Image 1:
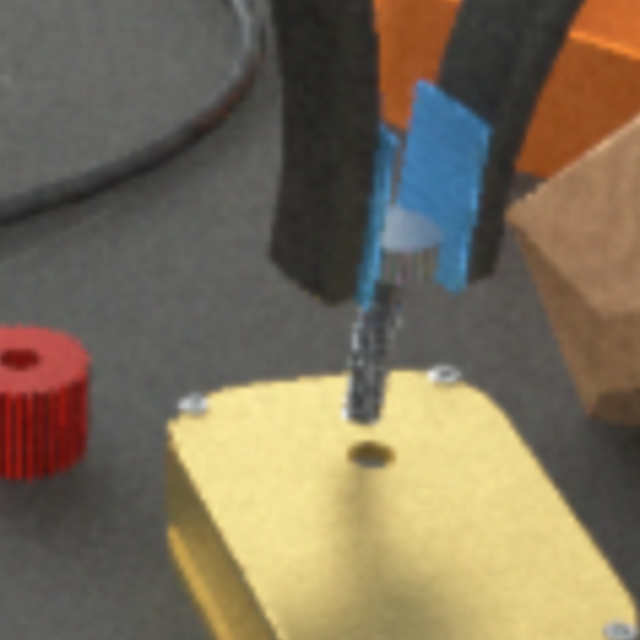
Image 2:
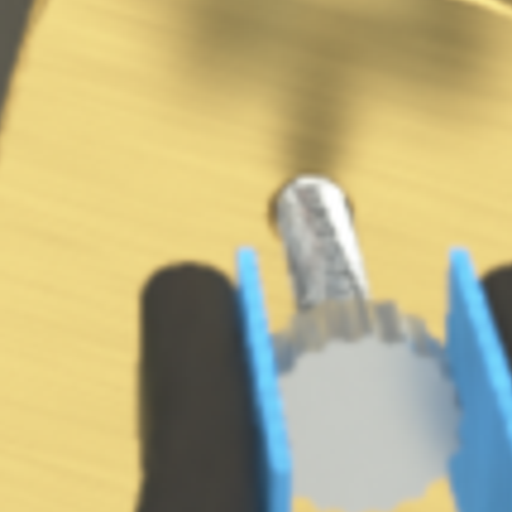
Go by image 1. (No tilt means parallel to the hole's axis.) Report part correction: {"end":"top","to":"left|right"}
{"end":"top","to":"left"}

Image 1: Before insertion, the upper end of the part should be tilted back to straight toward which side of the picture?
Left

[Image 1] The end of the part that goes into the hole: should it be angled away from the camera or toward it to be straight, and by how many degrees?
Away from the camera, 3.1°

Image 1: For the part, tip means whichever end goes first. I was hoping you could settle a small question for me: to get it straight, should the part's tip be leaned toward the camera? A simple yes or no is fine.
No

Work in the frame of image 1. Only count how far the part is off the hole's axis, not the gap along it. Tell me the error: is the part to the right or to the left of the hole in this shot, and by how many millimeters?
To the left, 2 millimeters

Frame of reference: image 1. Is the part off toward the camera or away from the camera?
away from the camera

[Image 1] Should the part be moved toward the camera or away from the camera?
toward the camera

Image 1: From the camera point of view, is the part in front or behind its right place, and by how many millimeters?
Behind, 3 mm
